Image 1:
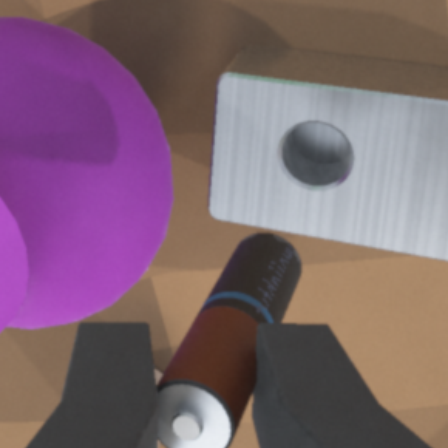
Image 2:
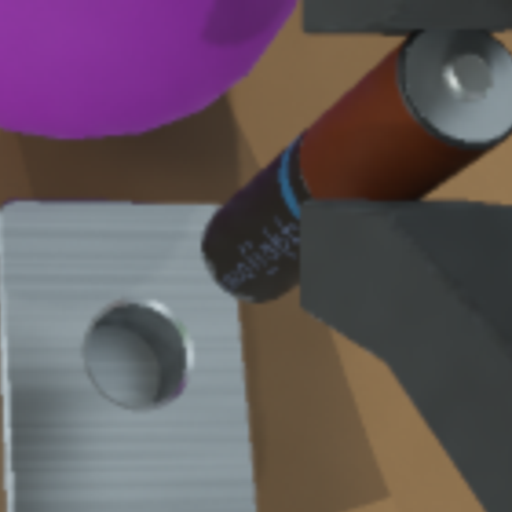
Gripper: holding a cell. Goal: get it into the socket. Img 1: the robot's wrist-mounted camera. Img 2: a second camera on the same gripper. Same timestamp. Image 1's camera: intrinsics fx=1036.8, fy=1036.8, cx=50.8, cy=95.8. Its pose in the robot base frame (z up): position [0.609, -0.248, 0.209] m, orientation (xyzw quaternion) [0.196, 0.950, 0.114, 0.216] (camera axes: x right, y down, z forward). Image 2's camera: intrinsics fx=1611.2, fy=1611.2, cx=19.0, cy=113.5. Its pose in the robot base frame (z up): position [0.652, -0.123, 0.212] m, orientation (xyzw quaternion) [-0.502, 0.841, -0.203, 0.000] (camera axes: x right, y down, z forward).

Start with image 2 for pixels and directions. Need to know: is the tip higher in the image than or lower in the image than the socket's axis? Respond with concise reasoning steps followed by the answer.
Tip at (250, 252), socket at (138, 353)
Gap along the axis ≈ 44.3 mm
Pushed straight in, it lands at (130, 346)
Its miss has a component of 6.8 px toward the top of the picture
Scale that way ≈ 8.0 px/mm
Offset = 6.8 / 8.0 = 0.8 mm
Answer: Higher
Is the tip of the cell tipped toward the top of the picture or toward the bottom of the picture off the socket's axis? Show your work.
Tip at (250, 252)
30 mm back along its center line: (382, 147)
If it were straight, that would be at (374, 155)
The difference has a component of 9.4 px toward the top of the picture
At about 11.64 px/mm, that's 9.4 / 11.64 = 0.8 mm
Its back end leans asin(0.8 / 30) = 2° that way, so its tip points toward the bottom of the picture
Answer: Down
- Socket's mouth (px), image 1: (315, 156)
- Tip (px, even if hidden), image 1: (267, 263)
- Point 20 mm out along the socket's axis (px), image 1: (298, 196)
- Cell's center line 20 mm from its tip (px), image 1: (237, 324)
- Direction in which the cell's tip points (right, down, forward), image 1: [0.39, -0.27, 0.88]
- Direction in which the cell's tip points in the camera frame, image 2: [-0.23, 0.36, 0.90]
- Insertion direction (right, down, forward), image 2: [-0.20, 0.34, 0.92]
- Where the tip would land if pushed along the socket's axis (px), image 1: (309, 159)
